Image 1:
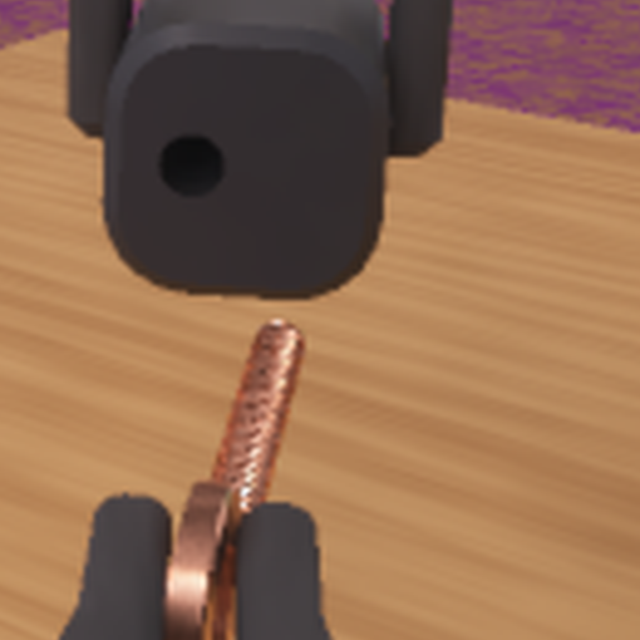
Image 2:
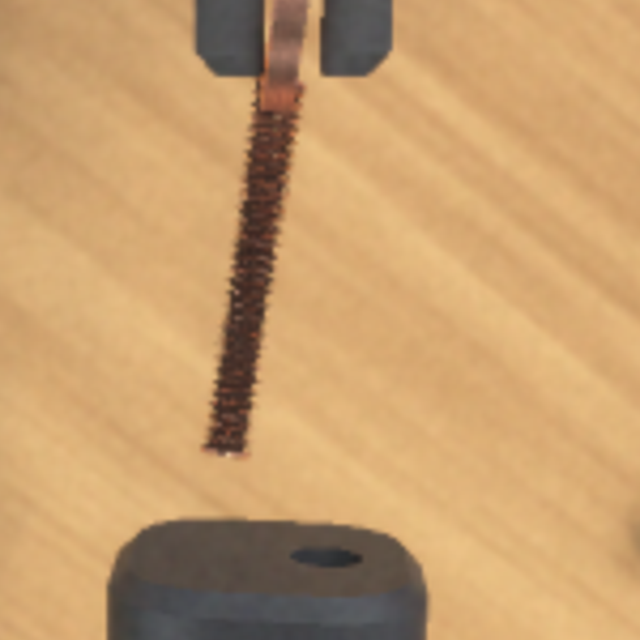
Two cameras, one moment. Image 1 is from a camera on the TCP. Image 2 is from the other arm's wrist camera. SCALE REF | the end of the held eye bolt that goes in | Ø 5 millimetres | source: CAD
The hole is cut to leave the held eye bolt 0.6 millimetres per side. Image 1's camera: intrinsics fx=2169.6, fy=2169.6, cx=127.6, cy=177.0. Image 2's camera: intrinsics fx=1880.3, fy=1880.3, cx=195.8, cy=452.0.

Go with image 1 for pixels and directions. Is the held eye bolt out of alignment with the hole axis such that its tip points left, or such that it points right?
Right
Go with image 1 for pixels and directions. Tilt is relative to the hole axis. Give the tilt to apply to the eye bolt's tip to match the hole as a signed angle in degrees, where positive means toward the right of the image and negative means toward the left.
-5.2°
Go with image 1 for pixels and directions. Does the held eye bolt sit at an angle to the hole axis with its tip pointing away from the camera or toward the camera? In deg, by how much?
Toward, 9.5°
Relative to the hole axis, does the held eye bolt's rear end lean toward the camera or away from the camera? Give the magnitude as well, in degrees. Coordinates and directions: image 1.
Away, 9.5°
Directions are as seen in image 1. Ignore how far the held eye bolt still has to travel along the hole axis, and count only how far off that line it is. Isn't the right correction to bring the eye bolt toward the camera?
Yes
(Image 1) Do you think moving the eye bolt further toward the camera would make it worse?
No
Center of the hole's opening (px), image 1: (191, 165)
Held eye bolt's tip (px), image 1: (280, 342)
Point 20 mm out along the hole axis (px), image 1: (175, 235)
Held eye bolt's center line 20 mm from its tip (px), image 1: (246, 461)
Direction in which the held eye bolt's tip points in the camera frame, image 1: [0.21, -0.43, 0.88]
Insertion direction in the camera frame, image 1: [0.10, -0.30, 0.95]
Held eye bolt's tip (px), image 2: (225, 455)
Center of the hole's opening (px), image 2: (326, 557)
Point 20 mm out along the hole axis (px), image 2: (337, 322)
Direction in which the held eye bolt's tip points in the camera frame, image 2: [-0.15, 0.99, 0.06]
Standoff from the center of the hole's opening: 5.2 mm
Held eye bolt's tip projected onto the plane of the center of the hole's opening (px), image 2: (223, 509)
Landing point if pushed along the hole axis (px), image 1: (282, 322)
